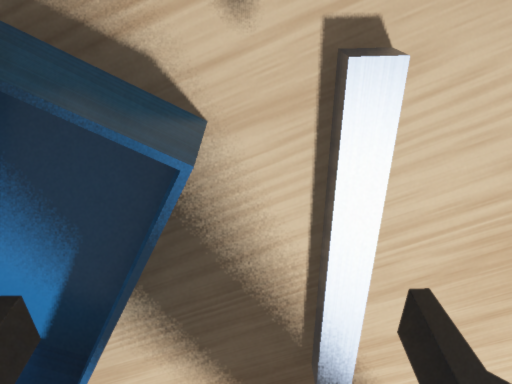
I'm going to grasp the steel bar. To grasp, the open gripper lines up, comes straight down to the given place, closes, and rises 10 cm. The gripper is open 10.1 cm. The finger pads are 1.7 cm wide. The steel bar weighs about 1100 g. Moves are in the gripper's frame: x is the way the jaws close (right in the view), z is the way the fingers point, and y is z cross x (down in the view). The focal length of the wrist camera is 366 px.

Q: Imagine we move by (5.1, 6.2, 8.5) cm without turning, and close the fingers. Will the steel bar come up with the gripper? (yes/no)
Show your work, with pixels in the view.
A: Open fingertips: (237, 273) and (417, 270)
Their height above the table: 2.9 cm
Way in: clear.
Between the pads: nothing. They close 0.7 cm short of it.
Answer: no
